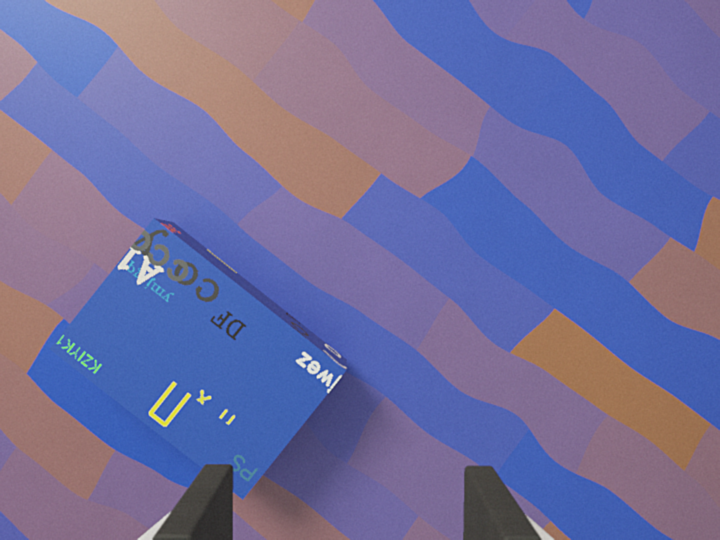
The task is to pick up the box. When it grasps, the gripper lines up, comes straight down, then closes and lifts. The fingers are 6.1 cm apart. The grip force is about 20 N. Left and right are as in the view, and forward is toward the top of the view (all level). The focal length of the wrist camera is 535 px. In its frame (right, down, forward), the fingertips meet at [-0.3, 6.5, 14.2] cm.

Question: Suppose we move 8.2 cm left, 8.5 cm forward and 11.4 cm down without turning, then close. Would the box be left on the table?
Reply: Yes.

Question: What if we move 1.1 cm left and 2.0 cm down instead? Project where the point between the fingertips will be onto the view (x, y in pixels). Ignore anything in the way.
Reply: [311, 483]

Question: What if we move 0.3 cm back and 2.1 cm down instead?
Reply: [349, 491]

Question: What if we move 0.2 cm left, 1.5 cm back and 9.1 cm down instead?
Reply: [346, 448]
